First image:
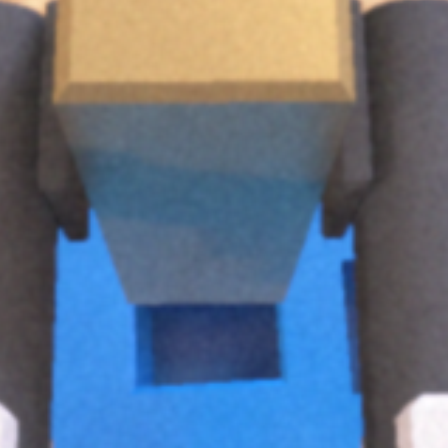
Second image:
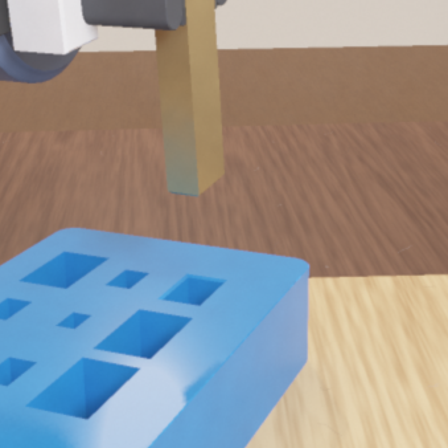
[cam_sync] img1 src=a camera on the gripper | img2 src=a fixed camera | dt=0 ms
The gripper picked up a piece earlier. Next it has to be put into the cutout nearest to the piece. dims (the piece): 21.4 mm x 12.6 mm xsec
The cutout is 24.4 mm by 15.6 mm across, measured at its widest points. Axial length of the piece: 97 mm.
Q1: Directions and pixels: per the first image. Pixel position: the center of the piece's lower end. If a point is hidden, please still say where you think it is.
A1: (205, 258)
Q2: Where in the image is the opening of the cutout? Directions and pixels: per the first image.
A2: (205, 334)
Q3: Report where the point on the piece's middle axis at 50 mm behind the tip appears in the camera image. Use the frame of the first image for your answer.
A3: (204, 171)
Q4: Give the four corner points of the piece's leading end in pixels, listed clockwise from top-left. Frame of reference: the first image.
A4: (137, 222), (272, 221), (274, 295), (136, 296)
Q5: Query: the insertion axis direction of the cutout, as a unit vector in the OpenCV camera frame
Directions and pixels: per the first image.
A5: [0.09, 0.39, 0.91]
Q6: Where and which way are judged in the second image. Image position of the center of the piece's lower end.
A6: (196, 185)
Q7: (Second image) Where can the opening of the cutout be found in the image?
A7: (193, 289)
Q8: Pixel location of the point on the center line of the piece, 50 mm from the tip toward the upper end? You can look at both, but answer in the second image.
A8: (187, 52)
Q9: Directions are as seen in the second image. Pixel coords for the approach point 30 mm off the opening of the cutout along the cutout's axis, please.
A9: (191, 215)
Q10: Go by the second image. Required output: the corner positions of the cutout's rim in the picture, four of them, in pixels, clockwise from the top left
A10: (160, 298), (188, 274), (224, 280), (198, 304)
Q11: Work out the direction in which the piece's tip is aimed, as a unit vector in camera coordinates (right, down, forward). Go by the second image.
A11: [0.04, 0.92, 0.39]
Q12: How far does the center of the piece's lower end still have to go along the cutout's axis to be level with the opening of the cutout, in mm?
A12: 43.7 mm
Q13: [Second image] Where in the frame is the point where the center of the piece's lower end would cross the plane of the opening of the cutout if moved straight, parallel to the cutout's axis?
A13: (199, 295)
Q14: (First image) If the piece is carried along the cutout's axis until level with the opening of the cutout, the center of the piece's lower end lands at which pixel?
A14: (230, 305)
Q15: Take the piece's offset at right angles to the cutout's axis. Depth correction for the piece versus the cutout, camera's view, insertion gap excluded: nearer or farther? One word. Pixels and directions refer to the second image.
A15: farther
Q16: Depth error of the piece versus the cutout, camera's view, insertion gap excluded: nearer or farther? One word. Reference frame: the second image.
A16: nearer
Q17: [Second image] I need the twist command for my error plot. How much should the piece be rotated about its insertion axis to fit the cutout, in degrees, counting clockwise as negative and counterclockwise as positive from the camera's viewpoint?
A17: 2°
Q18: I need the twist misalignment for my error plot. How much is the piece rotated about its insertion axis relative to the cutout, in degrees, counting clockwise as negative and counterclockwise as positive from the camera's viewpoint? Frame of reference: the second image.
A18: -2°
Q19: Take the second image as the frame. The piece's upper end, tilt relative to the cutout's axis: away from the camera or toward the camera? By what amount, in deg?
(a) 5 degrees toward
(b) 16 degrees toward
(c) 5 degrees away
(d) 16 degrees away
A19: a
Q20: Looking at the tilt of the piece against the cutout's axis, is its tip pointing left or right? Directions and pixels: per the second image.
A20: Right
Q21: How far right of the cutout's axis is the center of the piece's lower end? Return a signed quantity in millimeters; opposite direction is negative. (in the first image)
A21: 4.2
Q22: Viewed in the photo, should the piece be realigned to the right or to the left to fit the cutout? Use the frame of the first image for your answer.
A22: Left
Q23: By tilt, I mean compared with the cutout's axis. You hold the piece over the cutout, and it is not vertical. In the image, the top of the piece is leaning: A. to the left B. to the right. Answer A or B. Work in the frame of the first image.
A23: B
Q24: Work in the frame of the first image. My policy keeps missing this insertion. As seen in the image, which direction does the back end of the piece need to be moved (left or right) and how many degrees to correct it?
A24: Left, 6 degrees
